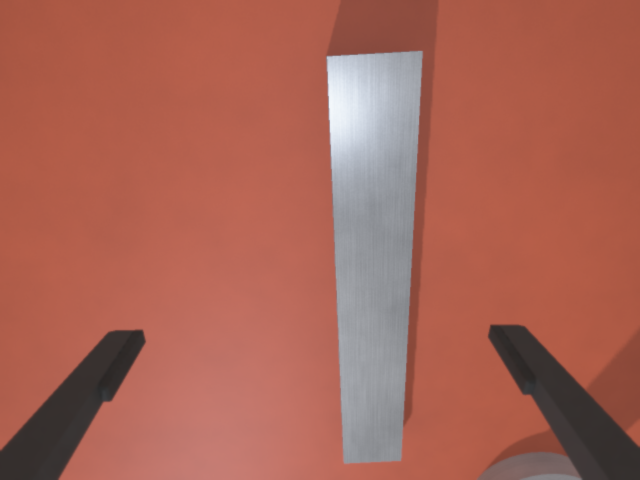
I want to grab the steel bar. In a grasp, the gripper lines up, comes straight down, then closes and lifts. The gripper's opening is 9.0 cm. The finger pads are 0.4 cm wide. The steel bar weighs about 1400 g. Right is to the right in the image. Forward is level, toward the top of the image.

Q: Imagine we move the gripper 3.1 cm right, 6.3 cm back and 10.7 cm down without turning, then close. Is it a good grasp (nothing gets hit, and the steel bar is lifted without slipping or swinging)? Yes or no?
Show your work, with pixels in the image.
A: Open fingertips: (291, 302) and (447, 300)
Their height above the table: 0.8 cm
Way in: clear.
The fingers overlap it by 1.0 cm from their tips.
Width at the pads: 3.9 cm
Once gripped, the pads press on it head-on.
Weight: about 1400 g
Center of mass: (371, 300), 0.2 cm horizontally from the middle of where it's gripped
The pads can hold that.
Answer: Yes

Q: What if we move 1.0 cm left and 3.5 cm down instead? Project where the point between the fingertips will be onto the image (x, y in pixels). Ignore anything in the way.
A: (286, 267)
